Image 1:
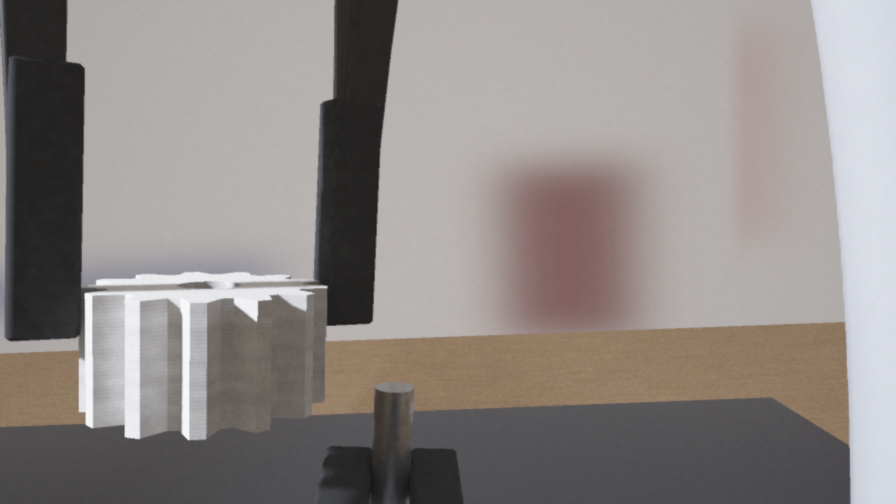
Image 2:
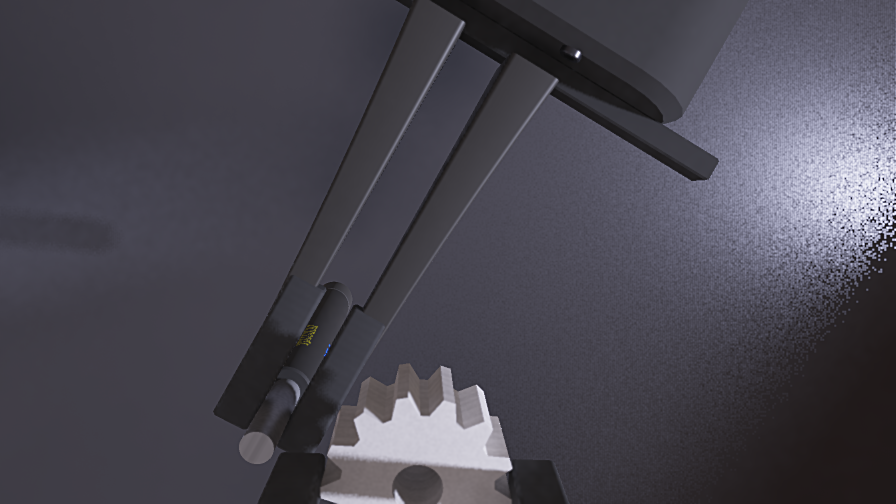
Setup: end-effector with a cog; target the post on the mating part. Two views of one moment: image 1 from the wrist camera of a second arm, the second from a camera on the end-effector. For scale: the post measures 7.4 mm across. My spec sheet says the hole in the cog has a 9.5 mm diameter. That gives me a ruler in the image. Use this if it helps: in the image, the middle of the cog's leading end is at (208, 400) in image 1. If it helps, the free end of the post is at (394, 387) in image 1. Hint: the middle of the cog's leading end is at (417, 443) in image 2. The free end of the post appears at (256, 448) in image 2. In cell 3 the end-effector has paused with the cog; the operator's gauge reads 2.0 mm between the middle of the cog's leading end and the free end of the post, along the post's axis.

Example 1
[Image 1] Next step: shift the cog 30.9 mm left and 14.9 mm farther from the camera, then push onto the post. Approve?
No. That move goes the wrong way. Move the cog 30.9 mm right and 14.9 mm farther from the camera. Then slide it straight on.
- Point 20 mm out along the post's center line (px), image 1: (399, 280)
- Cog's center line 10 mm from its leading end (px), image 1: (209, 337)
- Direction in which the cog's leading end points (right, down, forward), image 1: [-0.03, 1.00, 0.08]
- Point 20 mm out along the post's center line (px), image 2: (230, 498)
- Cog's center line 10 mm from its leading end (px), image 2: (417, 466)
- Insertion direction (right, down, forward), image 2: [-0.03, -0.19, 0.98]
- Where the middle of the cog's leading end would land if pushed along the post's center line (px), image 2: (417, 439)
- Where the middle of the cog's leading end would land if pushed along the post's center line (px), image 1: (208, 413)

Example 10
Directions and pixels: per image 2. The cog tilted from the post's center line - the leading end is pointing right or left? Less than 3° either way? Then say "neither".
neither

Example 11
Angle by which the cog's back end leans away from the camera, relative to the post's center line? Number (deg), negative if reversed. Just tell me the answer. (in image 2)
-0.3
